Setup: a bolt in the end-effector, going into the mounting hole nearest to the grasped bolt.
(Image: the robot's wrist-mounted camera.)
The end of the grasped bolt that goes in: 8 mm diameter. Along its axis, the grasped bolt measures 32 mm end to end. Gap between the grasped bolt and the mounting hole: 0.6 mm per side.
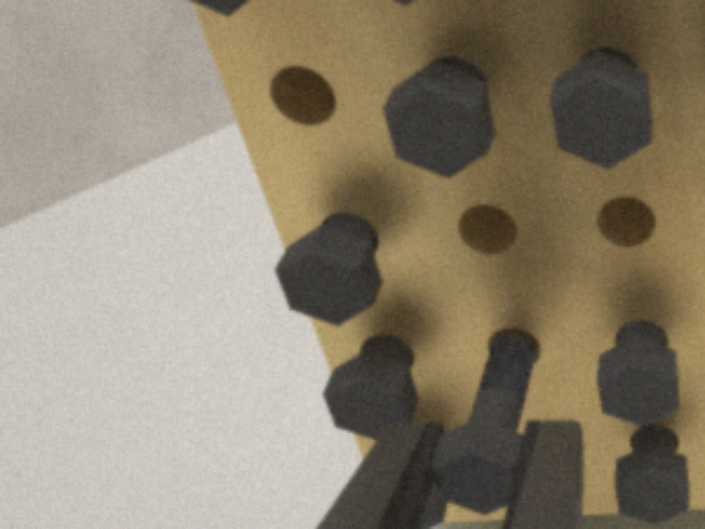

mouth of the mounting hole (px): (514, 348)
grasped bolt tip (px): (513, 351)
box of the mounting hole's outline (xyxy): [487, 327, 541, 369]
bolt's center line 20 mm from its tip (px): (491, 431)
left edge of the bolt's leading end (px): (490, 346)
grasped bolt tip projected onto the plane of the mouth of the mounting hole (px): (513, 350)
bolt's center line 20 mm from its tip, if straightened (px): (495, 432)

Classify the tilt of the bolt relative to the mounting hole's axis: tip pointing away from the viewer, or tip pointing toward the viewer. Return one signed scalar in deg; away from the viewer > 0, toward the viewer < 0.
0

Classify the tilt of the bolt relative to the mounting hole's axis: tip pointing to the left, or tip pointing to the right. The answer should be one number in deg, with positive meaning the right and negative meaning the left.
2

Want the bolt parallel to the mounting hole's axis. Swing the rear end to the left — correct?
no
